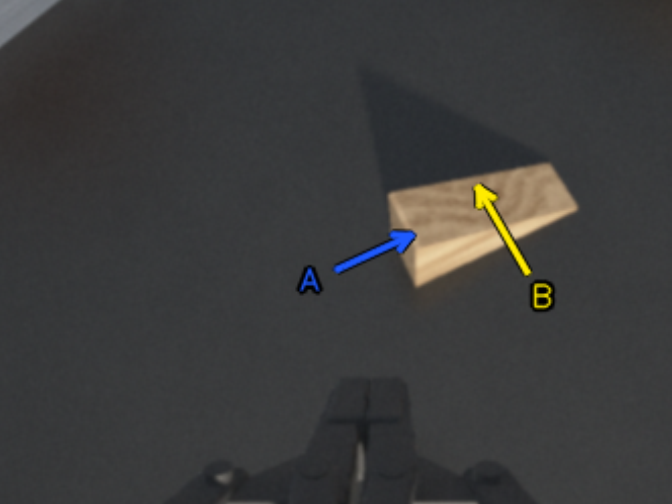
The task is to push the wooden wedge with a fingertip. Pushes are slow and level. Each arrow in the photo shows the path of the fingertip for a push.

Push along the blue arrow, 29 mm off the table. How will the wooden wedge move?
It slides along with almost no turn.
